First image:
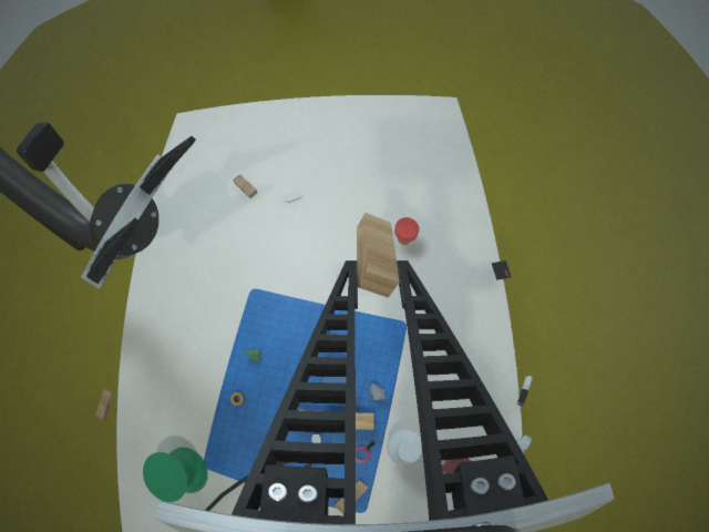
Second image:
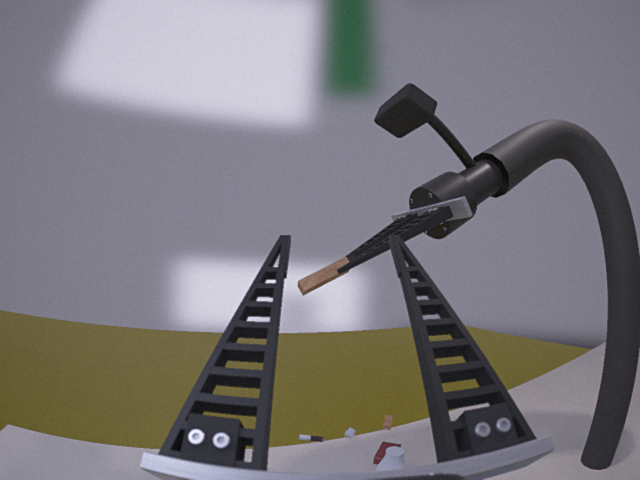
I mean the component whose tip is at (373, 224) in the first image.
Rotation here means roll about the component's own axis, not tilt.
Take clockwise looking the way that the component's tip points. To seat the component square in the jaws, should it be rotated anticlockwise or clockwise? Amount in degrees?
25 deg anticlockwise
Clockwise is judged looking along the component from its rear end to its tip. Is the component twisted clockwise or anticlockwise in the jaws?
clockwise
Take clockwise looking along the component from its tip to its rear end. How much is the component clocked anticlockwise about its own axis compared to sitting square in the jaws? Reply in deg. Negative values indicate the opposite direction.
+25
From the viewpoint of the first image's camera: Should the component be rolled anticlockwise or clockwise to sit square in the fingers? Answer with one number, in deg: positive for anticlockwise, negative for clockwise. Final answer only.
+25
